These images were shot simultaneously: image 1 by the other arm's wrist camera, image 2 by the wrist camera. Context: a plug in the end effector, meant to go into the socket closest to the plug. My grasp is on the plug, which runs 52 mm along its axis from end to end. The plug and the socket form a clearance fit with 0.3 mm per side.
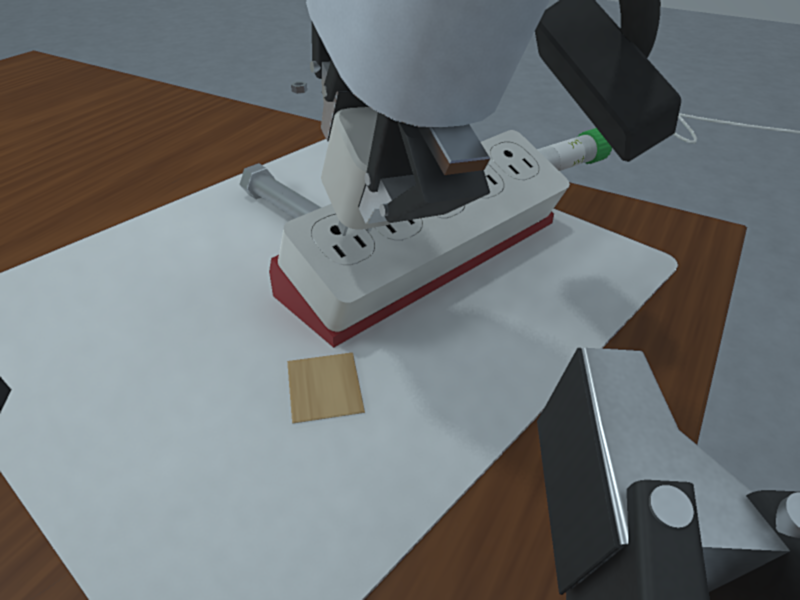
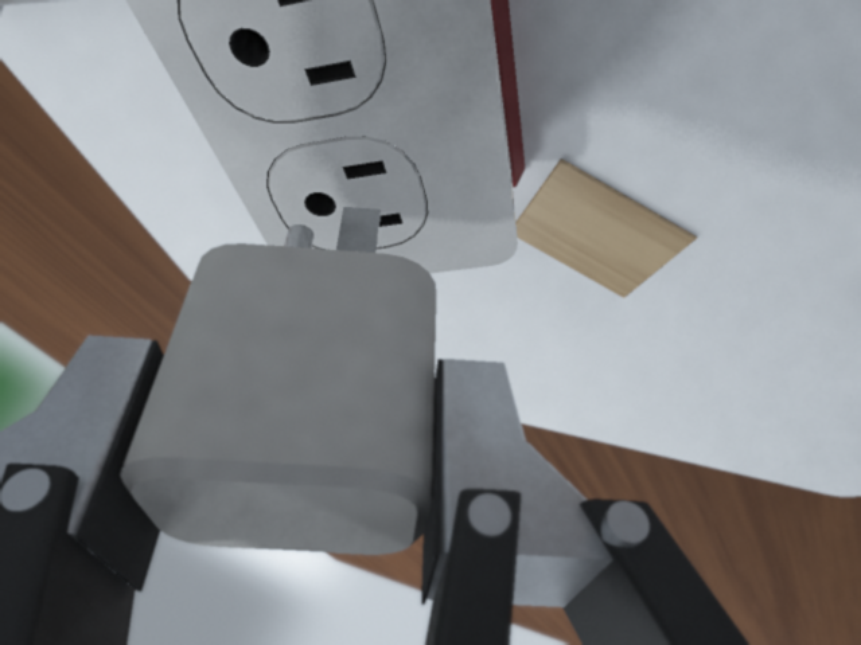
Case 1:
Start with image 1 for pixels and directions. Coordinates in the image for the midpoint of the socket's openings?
(343, 238)
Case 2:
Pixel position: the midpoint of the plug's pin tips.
(350, 220)
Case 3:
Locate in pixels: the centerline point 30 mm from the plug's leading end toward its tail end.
(364, 175)
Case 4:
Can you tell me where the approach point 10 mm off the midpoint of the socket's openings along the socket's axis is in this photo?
(347, 225)
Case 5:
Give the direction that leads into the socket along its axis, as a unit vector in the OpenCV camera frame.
[-0.26, 0.54, 0.80]
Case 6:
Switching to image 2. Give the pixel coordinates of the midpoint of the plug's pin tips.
(334, 234)
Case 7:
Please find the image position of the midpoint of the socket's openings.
(348, 200)
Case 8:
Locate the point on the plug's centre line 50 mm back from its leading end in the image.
(285, 504)
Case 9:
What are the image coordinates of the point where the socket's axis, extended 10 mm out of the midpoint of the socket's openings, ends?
(342, 235)
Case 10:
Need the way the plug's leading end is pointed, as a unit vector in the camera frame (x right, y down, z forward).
[0.02, -0.78, 0.62]
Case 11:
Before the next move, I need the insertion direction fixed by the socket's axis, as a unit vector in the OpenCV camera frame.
[0.02, -0.78, 0.62]
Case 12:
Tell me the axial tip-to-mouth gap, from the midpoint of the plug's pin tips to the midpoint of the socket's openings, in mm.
11.6 mm
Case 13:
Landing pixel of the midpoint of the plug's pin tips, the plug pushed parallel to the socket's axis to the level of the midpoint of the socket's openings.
(341, 193)
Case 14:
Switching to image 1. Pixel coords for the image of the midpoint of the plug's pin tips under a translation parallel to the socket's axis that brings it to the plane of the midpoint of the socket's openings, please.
(345, 236)
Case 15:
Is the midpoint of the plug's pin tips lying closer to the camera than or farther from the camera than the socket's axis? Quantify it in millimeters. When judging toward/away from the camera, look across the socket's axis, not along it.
farther, 2.0 mm
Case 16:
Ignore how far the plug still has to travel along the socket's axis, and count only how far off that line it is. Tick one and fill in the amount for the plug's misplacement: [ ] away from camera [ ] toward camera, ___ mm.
Away from camera, 2.0 mm
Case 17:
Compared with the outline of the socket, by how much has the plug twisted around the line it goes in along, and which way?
Clockwise, 16.1°.
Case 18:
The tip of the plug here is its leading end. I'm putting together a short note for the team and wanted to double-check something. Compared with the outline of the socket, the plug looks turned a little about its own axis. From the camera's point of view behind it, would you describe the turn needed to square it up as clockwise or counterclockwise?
Counterclockwise
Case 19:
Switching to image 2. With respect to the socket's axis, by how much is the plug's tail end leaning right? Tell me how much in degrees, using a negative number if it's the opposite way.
0.0
